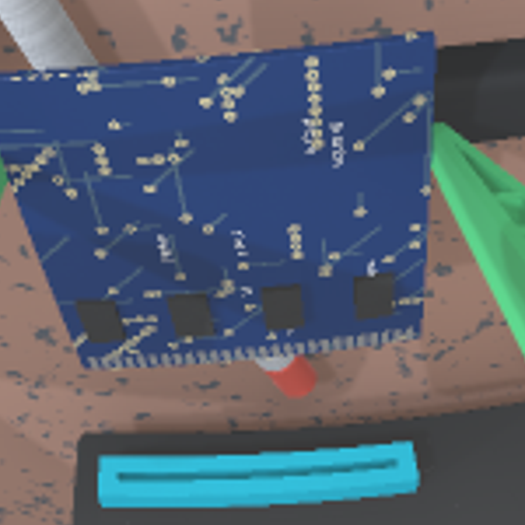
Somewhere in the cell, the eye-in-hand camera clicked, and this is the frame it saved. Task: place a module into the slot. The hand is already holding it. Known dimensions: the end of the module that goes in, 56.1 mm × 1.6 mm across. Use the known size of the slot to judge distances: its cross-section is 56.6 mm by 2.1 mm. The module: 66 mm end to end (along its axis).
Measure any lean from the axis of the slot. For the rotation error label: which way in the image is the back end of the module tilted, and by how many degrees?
Left, 4°
